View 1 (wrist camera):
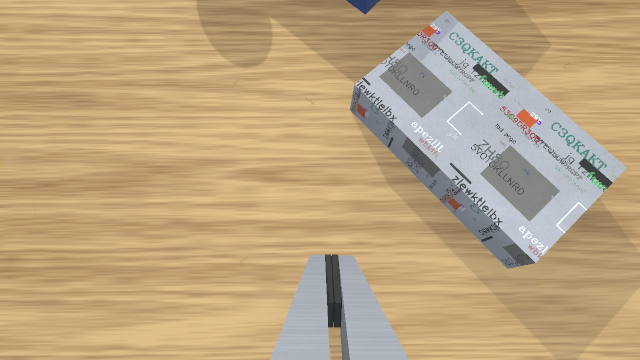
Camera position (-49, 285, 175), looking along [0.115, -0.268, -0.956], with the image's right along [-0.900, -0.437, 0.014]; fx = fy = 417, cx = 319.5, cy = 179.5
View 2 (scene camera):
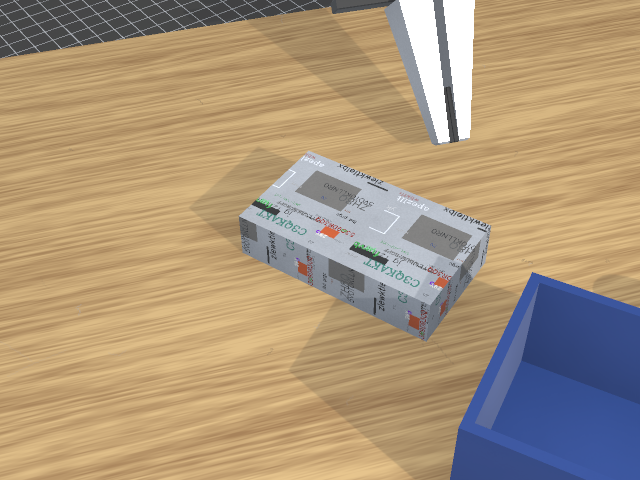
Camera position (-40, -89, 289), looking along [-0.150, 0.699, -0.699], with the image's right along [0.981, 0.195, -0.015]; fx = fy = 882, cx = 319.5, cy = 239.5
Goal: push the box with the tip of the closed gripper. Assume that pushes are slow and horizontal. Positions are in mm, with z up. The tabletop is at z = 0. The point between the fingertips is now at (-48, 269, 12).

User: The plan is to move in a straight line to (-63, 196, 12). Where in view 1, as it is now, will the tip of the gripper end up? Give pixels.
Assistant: (435, 124)

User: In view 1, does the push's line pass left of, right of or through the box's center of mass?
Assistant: Left of it

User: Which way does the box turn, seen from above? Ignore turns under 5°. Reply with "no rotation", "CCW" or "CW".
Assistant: CW
